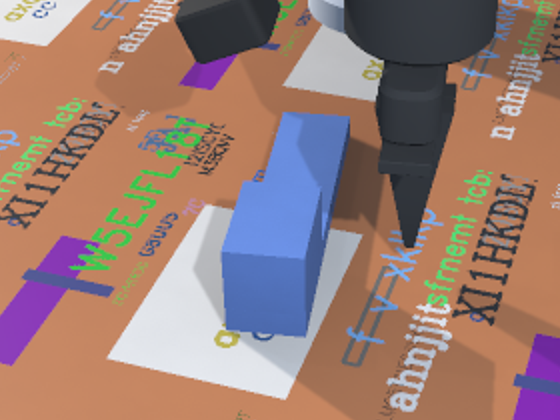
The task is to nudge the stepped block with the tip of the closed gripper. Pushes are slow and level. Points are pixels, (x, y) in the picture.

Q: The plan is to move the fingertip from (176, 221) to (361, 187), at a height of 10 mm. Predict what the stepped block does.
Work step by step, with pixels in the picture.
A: In the picture, it goes mostly right.
The center of mass is at (285, 227). Projected to the push's height, it's at (285, 237).
The push's line passes above the center of mass.
Pushing right, above the center of mass, turns it clockwise.
Answer: It slides, and turns clockwise by about 35° (seen from above).
